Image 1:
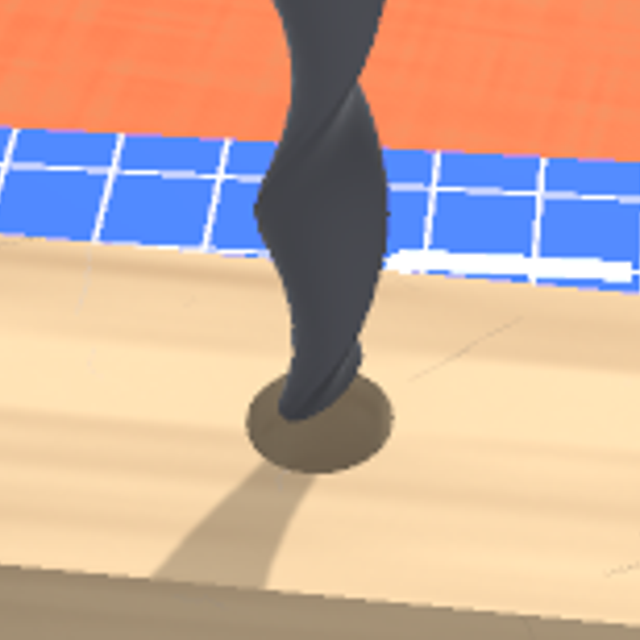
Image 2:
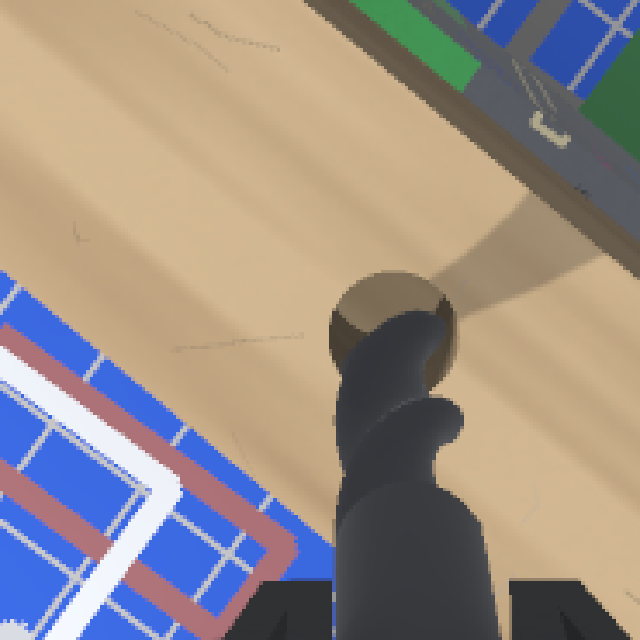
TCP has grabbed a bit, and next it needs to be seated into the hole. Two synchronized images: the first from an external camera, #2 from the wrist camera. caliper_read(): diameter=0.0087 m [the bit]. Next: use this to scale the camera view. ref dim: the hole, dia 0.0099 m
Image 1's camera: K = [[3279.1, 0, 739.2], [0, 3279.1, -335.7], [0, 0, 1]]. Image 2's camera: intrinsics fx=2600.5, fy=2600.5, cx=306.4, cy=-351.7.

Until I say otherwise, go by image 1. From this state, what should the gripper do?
It's lined up and straight, so push it straight in.
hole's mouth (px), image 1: (320, 419)
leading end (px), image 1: (321, 379)
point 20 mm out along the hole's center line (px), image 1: (319, 194)
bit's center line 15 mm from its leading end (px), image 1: (321, 208)
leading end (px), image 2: (393, 349)
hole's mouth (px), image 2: (393, 336)
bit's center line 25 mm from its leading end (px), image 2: (401, 453)
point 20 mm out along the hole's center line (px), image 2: (402, 412)
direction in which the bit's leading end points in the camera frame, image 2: [0.01, 0.00, 1.00]
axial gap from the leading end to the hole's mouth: 0.36 cm
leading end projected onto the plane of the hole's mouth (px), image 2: (392, 337)
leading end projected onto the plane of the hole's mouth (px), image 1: (321, 418)
